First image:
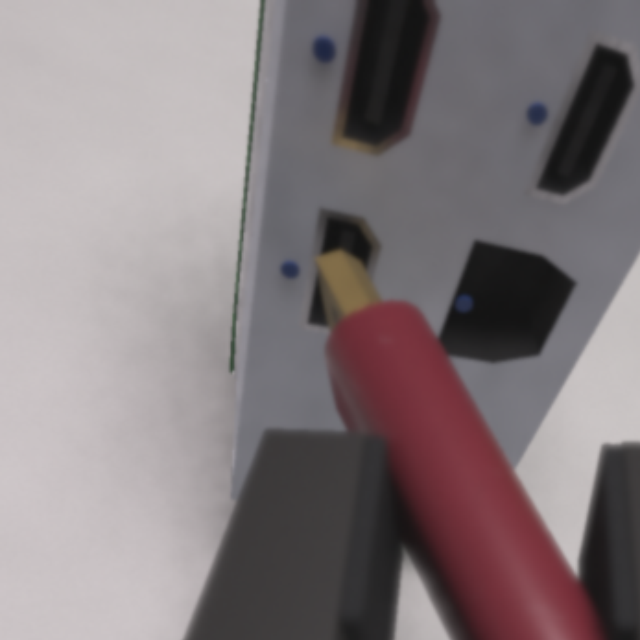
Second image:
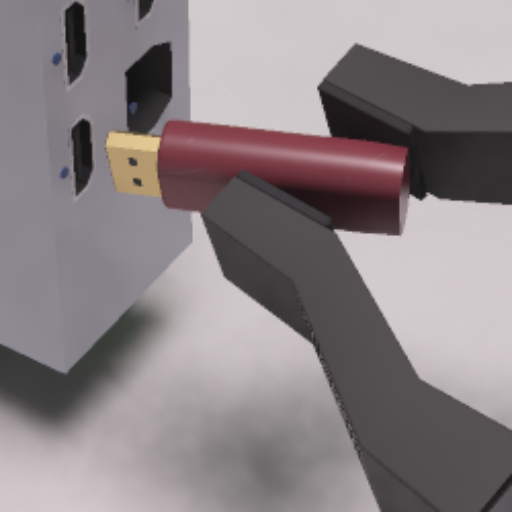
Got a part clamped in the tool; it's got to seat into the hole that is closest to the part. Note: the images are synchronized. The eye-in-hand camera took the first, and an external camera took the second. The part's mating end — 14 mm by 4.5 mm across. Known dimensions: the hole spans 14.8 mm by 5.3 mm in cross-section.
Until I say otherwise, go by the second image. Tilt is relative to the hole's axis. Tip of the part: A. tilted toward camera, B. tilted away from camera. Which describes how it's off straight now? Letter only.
A
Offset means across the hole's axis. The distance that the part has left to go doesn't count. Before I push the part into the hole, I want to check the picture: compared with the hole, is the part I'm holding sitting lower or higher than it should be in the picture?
higher
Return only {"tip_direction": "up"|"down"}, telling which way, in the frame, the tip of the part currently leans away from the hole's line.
{"tip_direction": "down"}
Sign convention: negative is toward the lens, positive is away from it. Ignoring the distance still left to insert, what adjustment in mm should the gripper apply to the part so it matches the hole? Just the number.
1.6
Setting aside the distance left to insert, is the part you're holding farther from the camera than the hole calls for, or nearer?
Nearer
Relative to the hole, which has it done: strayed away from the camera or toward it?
toward
